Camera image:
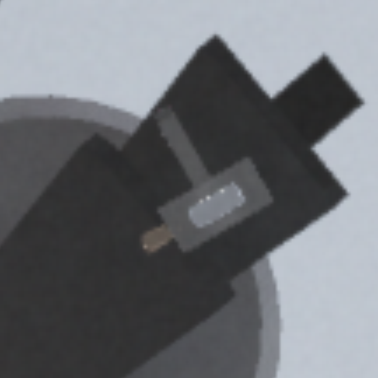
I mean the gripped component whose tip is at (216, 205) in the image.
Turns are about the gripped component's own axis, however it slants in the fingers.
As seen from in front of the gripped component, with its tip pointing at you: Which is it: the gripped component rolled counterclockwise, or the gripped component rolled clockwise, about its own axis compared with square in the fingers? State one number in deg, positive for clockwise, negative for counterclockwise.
10

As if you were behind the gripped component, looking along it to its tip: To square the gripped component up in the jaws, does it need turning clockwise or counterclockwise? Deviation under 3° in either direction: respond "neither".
Clockwise
